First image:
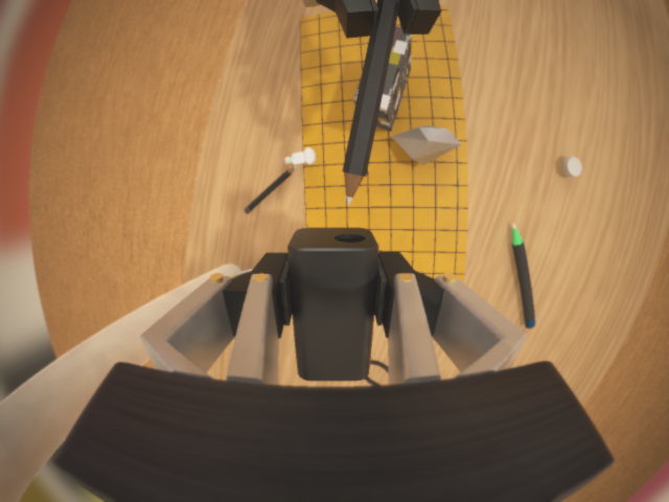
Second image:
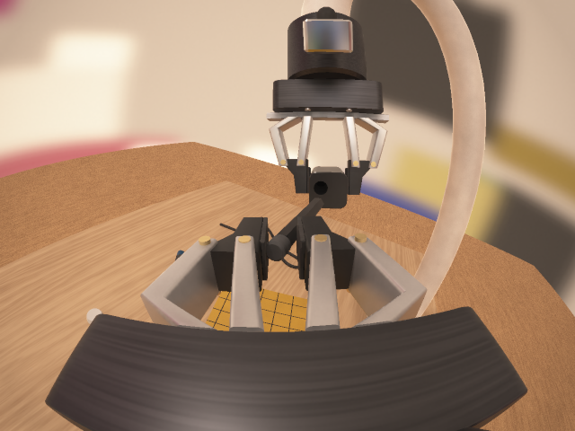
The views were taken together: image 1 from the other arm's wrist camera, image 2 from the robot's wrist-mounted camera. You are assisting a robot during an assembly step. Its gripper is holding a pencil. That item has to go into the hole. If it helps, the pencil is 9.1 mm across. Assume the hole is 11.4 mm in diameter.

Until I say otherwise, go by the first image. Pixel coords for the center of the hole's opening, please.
(349, 238)

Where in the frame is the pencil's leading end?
(348, 204)

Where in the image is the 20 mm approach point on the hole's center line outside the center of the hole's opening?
(350, 182)

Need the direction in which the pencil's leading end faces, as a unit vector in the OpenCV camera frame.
[-0.19, 0.94, 0.30]

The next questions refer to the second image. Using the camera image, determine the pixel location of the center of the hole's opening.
(320, 188)

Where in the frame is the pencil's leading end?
(321, 199)

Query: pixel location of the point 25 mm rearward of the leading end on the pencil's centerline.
(313, 208)

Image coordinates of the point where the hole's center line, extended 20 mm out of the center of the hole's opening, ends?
(320, 192)

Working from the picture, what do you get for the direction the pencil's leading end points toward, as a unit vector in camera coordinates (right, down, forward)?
[0.33, -0.28, 0.90]

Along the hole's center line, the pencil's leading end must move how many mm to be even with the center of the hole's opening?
11.3 mm

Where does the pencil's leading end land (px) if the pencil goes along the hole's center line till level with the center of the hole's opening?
(321, 196)

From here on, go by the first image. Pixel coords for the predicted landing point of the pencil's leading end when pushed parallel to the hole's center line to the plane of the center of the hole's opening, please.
(347, 232)

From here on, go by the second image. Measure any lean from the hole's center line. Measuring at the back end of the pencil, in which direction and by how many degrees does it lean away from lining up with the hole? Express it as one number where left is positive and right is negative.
+10.9°

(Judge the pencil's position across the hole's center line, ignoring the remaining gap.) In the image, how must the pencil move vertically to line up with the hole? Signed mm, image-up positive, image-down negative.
+7.3 mm

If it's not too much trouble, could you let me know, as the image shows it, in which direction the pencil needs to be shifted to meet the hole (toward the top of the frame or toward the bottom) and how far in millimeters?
Toward the top of the frame, 7.3 mm
